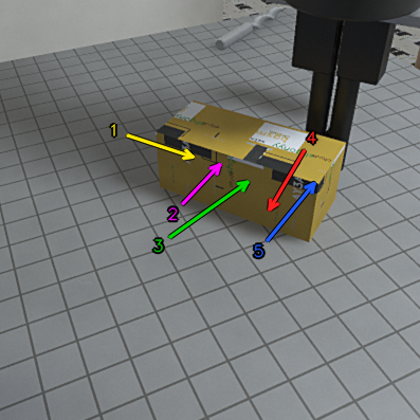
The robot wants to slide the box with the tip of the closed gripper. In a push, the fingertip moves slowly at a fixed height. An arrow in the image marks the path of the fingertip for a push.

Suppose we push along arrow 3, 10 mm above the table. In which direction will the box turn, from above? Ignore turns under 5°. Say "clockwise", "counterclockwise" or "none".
none
